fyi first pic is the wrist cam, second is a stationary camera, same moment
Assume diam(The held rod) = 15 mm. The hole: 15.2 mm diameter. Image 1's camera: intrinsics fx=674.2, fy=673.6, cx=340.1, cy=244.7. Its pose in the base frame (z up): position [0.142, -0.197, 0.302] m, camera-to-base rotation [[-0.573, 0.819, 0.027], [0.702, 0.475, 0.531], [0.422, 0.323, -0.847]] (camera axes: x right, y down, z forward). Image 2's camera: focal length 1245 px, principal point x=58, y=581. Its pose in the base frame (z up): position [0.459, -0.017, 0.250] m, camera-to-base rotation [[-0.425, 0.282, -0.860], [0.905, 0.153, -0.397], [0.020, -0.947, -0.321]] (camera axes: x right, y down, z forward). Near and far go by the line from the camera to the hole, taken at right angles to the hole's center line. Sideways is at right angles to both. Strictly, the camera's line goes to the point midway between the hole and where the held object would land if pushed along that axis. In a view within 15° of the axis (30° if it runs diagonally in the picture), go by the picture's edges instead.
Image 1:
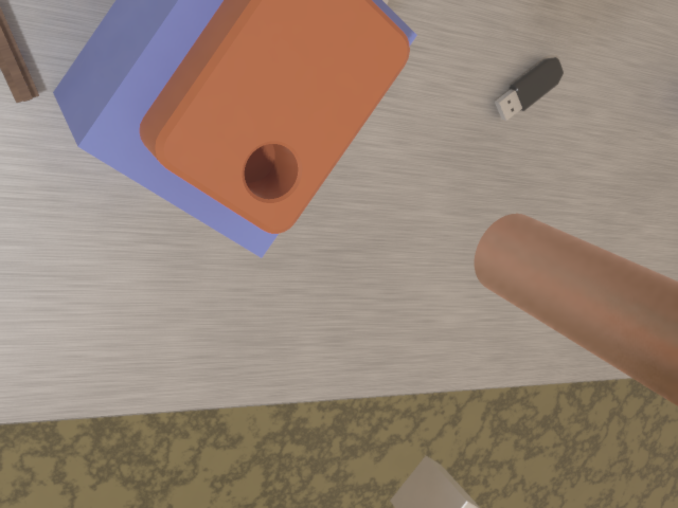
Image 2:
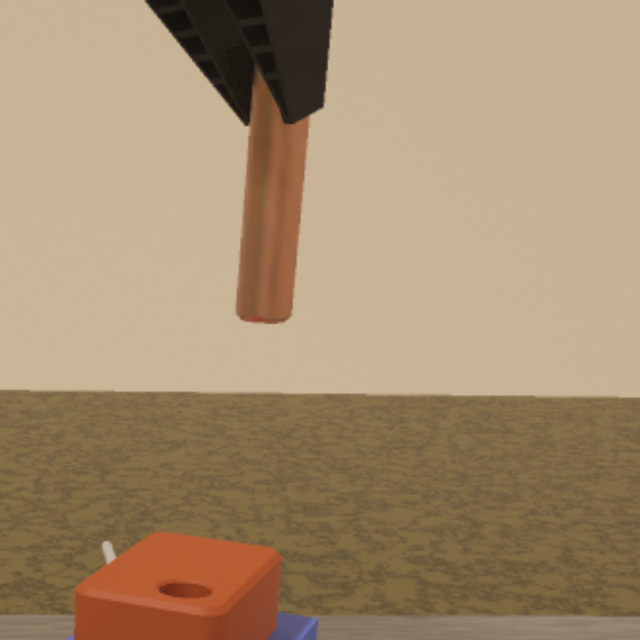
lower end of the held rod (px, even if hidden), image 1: x=502, y=249
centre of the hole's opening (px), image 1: x=272, y=172
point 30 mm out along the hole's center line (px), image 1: x=316, y=202
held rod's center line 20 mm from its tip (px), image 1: x=582, y=291
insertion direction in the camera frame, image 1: [-0.42, -0.32, 0.85]
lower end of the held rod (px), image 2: x=262, y=320
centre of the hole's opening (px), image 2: x=185, y=588
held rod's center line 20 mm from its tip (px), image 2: x=269, y=243
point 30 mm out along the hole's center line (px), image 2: x=191, y=485
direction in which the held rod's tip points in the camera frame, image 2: [-0.03, 0.95, 0.32]
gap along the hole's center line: 74.2 mm
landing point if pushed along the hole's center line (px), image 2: x=244, y=583
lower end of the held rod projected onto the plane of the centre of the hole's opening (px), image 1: x=334, y=161
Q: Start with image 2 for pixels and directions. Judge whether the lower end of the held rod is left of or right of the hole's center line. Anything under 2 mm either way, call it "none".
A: right
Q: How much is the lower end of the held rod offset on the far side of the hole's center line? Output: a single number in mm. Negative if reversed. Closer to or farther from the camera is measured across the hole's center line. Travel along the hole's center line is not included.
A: 7.8
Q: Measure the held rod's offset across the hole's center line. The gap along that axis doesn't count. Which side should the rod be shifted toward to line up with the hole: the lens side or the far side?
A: the lens side
